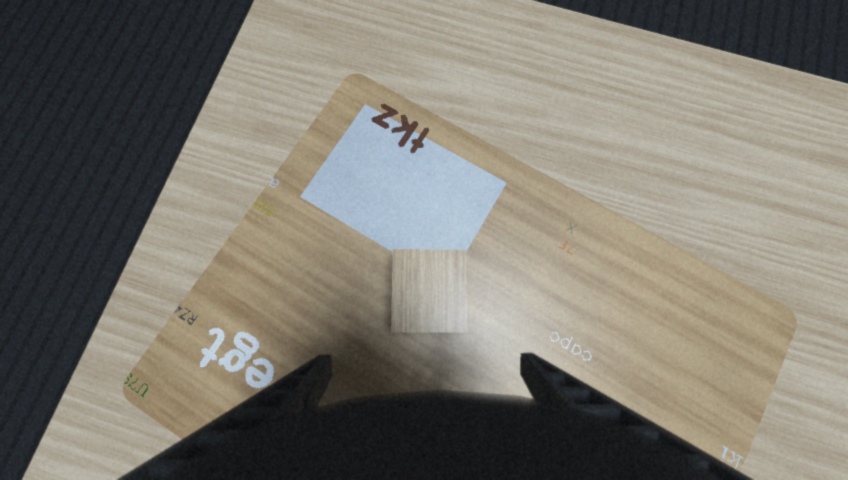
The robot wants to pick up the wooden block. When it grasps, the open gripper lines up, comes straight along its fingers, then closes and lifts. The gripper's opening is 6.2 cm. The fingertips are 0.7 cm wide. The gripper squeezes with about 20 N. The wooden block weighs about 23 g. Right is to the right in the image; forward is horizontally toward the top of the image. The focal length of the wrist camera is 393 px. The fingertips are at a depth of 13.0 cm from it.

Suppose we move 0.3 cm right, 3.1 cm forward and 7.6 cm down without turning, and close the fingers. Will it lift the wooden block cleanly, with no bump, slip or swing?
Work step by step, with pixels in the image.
Open fingertips: (372, 291) and (488, 290)
Their height above the table: 1.6 cm
Way in: clear.
The fingers overlap it by 0.8 cm from their tips.
Width at the pads: 3.8 cm
Once gripped, the pads press on it head-on.
Weight: about 23 g
Center of mass: (428, 291)
The pads can hold that.
Answer: Yes
